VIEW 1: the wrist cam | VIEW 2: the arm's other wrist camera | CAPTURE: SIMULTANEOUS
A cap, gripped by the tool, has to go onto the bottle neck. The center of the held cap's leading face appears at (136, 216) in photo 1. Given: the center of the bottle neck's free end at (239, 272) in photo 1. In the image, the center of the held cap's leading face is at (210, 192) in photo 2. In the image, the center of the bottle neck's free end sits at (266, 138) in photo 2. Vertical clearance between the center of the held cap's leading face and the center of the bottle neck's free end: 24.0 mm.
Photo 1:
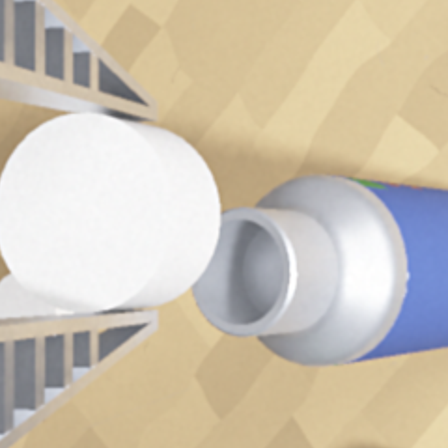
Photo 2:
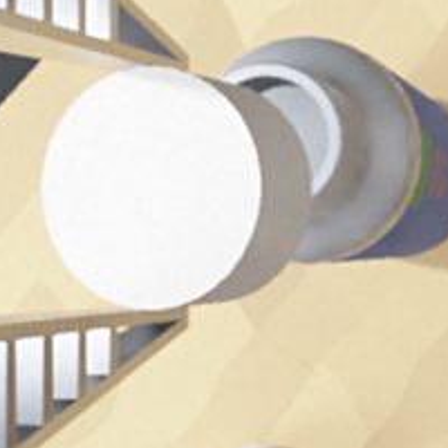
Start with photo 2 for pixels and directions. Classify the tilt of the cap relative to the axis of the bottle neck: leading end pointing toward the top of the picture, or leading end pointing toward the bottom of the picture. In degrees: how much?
2° up
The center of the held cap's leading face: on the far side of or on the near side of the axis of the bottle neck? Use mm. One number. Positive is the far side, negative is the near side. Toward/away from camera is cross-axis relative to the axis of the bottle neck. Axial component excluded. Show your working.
Photo 2: leading end at (210, 192), bottle neck at (266, 138)
Photo 1: leading end at (136, 216), bottle neck at (239, 272)
Let g be the gap along the axis, d the offset away from photo 2's camera, and s the offset downward in photo 2
s ≈ 7.9 mm
In photo 2 it looks 4.4 mm out along the axis: 0.27 g + 0.96 d - 0.07 s = 4.4
In photo 1 it looks 14.2 mm out along the axis: 0.6 g - 0.78 d - 0.17 s = 14.2
Solving: g = 23.9 mm, d = -1.6 mm
=> -1.6
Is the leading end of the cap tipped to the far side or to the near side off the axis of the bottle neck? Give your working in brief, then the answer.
If it were straight, the cap would be seen about 18° from end-on
It's seen about 29° from end-on
Its rear end leans 29 - 18 = 11° to the far side, so its leading end points to the near side
=> Near side
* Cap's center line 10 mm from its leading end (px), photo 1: (96, 214)
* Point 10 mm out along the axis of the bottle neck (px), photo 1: (199, 272)
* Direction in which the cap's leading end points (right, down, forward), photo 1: [0.25, 0.00, 0.97]
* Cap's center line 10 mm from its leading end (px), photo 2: (165, 189)
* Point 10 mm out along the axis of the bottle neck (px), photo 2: (244, 132)
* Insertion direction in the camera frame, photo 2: [0.06, 0.00, 1.00]
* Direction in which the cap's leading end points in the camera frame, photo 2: [0.25, 0.00, 0.97]
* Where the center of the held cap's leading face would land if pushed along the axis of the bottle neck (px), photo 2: (266, 198)
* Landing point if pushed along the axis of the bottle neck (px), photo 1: (239, 221)
